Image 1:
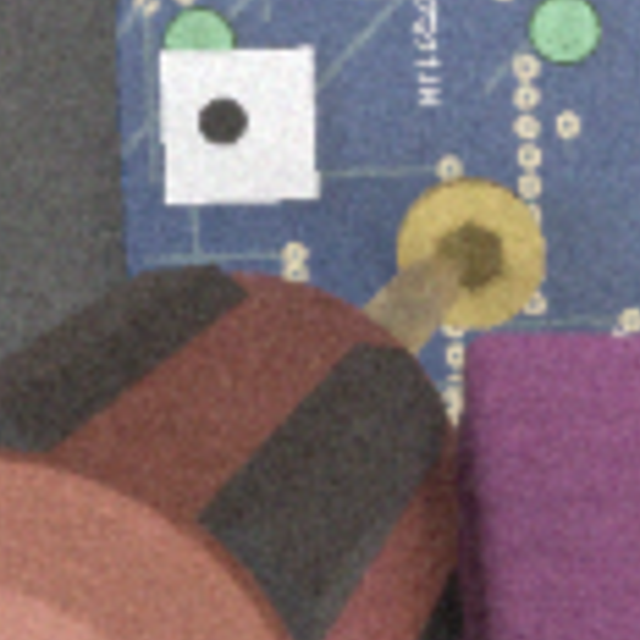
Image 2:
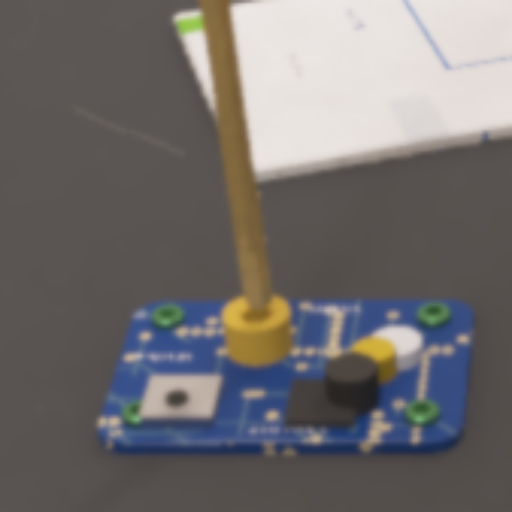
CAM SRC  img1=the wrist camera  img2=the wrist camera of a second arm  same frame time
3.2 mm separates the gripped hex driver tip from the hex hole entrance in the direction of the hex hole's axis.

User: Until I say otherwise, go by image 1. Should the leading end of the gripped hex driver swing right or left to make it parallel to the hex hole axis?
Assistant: left
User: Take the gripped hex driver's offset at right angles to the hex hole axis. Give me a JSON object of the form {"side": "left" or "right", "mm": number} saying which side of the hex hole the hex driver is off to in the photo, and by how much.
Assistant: {"side": "left", "mm": 2.4}
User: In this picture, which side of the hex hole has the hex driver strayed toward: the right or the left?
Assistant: It has strayed toward the left.
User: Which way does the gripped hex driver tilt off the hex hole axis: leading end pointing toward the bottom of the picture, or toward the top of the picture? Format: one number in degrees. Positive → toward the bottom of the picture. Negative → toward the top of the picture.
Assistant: 0
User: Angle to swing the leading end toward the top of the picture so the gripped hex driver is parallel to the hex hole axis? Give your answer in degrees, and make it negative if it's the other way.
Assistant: 0
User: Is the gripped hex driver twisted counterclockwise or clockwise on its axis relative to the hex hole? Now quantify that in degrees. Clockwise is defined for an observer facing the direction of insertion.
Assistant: clockwise, 3 degrees
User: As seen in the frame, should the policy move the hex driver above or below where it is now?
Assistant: Above
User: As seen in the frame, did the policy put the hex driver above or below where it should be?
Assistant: Below
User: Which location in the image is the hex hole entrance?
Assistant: (471, 256)
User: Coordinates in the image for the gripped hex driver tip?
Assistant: (435, 280)
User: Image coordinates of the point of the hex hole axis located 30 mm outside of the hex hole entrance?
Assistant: (483, 310)
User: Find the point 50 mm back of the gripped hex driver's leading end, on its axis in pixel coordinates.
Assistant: (341, 386)
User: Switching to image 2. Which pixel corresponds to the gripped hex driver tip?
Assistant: (259, 302)
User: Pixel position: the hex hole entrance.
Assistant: (256, 312)
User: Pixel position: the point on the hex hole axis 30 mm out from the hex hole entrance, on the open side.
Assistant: (233, 120)
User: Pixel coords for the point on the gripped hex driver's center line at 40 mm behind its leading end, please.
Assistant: (222, 53)
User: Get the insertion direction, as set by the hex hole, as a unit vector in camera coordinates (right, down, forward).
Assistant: [0.06, 0.80, 0.59]
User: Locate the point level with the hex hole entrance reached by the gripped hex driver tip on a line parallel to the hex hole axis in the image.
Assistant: (261, 322)
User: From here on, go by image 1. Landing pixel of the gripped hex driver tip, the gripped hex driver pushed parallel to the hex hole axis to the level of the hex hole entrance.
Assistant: (434, 274)
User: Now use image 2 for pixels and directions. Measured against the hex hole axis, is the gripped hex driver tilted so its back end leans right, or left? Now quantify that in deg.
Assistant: left, 1 degree
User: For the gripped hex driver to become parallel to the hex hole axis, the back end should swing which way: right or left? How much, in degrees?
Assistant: right, 1 degree
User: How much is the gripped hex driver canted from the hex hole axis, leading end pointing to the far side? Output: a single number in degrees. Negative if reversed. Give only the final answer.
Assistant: 6
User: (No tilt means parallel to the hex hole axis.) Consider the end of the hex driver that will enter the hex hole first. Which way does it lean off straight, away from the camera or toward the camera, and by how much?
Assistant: Away from the camera, 6°
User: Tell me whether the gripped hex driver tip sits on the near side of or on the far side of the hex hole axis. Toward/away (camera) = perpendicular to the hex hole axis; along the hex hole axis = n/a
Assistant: near side
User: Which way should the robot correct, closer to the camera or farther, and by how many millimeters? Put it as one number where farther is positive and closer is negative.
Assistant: +2.6 mm
